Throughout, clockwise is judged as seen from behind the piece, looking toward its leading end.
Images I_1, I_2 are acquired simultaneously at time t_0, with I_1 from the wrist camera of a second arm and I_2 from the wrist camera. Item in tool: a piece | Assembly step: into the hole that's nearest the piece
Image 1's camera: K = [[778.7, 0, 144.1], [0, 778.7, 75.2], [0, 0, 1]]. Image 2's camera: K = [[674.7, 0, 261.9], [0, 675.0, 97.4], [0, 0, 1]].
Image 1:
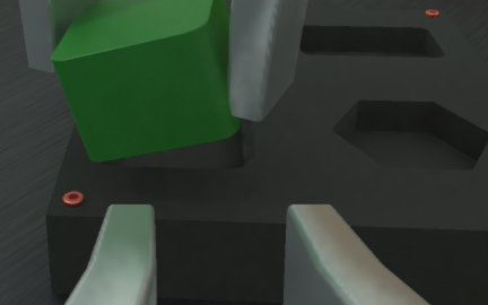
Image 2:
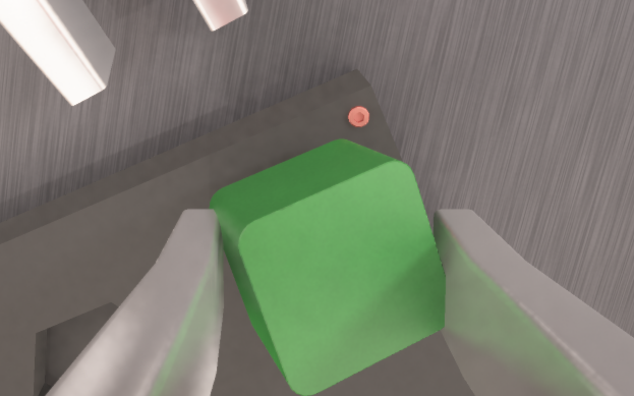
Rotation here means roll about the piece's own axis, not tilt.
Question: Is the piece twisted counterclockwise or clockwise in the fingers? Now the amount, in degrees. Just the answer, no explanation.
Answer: counterclockwise, 20 deg
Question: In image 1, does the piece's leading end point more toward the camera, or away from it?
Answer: away
